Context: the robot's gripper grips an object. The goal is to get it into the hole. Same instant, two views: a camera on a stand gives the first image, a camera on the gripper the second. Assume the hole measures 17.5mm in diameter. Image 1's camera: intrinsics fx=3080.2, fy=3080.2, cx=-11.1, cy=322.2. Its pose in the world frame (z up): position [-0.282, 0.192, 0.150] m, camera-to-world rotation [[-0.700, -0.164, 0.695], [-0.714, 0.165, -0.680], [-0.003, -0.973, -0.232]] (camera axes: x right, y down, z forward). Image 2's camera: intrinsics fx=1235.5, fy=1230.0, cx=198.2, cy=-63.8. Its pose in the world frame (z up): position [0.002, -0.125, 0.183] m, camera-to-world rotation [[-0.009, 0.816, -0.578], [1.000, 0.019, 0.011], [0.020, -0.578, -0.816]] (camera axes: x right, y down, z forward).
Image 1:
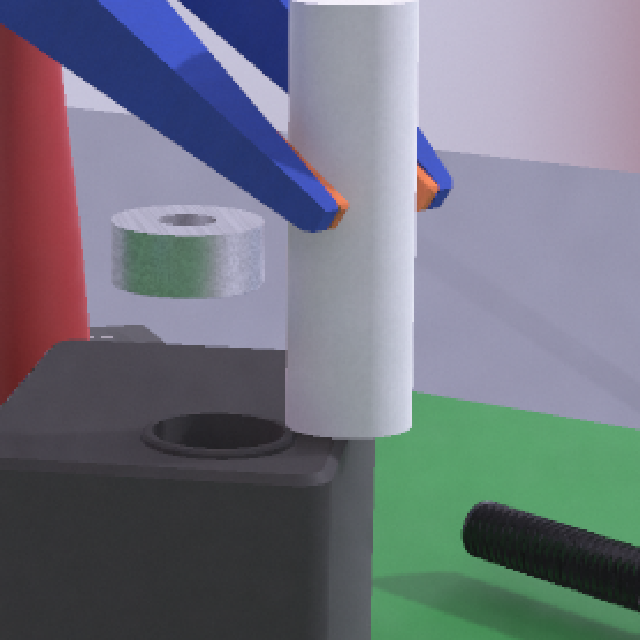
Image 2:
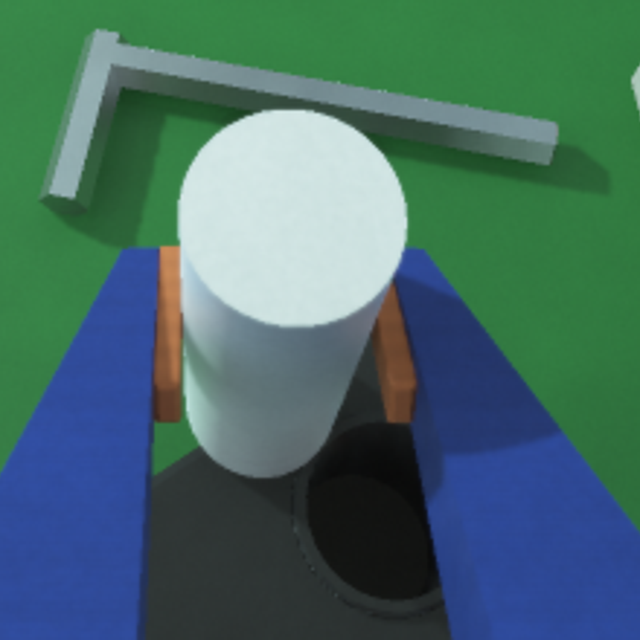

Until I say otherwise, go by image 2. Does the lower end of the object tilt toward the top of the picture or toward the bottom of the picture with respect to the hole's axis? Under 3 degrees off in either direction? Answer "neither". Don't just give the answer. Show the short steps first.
Lower end at (260, 397)
50 mm back along its center line: (287, 240)
If it were straight, that would be at (300, 222)
The difference has a component of 18.2 px toward the bottom of the picture
At about 12.33 px/mm, that's 18.2 / 12.33 = 1.5 mm
Its back end leans asin(1.5 / 50) = 2° that way, so its lower end points toward the top of the picture
So: neither
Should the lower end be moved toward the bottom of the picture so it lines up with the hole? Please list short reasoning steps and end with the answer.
Lower end at (260, 397), hole at (388, 507)
Gap along the axis ≈ 0.4 mm
Pushed straight in, it lands at (260, 398)
Its miss has a component of 108.7 px toward the top of the picture
Scale that way ≈ 9.74 px/mm
Offset = 108.7 / 9.74 = 11.2 mm
So: Yes
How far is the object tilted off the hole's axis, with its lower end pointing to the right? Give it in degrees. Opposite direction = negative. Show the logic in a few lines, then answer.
Lower end at (260, 397)
50 mm back along its center line: (287, 240)
If it were straight, that would be at (300, 222)
The difference has a component of 13.2 px to the left
At about 12.94 px/mm, that's 13.2 / 12.94 = 1.0 mm
Its back end leans asin(1.0 / 50) = 1° that way, so its lower end points to the right
So: +1
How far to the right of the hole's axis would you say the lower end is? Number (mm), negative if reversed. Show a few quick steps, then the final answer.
Lower end at (260, 397), hole at (388, 507)
Gap along the axis ≈ 0.4 mm
Pushed straight in, it lands at (260, 398)
Its miss has a component of 122.3 px to the left
Scale that way ≈ 9.22 px/mm
Offset = 122.3 / 9.22 = 13.3 mm
So: -13.3
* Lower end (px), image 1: (348, 424)
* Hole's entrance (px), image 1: (218, 430)
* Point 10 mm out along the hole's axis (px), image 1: (219, 356)
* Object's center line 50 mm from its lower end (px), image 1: (353, 45)
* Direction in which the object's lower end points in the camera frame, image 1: [0.01, 0.98, 0.20]
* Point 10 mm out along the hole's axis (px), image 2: (403, 487)
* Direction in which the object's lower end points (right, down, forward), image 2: [0.00, 0.55, 0.83]
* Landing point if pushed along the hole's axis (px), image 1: (348, 427)
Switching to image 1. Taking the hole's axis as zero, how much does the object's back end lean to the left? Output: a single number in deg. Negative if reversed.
+1
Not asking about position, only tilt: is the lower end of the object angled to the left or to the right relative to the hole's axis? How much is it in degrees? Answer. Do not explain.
Right, 1 degree
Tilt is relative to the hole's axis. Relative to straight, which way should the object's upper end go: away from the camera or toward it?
Its upper end should go toward the camera.
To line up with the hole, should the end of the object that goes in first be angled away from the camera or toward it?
away
